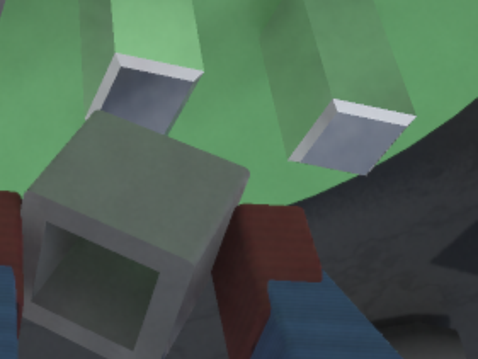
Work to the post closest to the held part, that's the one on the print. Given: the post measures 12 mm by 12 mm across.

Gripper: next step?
Tilt the held part's tail end 25° to the right and 15° away from the viewer, pivoting on its leading end. Roll it 10° clockwise, as seen from its tail end. Shift the held part 3.8 mm toward the viewer. Then push it straight on.
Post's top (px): (143, 101)
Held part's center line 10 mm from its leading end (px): (120, 244)
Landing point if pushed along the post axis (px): (144, 122)
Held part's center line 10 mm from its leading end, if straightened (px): (159, 261)
